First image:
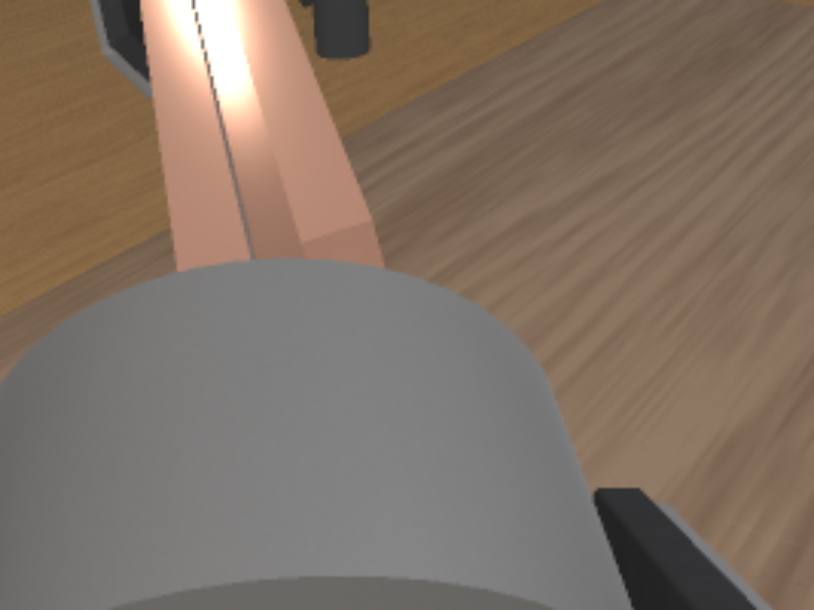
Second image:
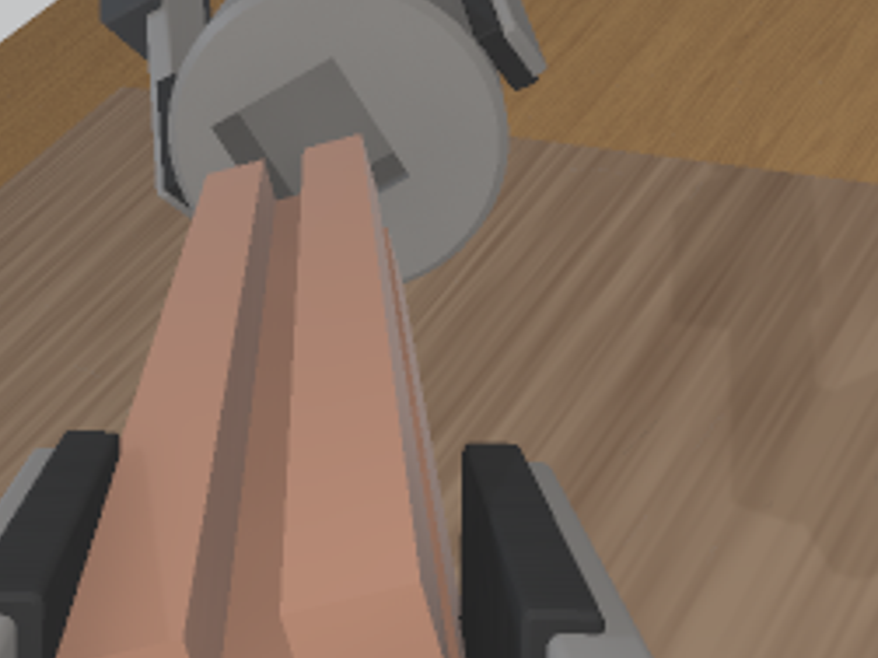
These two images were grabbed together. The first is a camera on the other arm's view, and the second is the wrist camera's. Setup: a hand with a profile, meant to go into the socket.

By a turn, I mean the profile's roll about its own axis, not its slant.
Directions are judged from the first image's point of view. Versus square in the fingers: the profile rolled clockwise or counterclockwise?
clockwise

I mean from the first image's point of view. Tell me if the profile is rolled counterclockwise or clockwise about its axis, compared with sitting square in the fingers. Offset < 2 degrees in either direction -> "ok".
clockwise

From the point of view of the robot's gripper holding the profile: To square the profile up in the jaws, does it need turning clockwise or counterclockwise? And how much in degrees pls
clockwise, 17 degrees
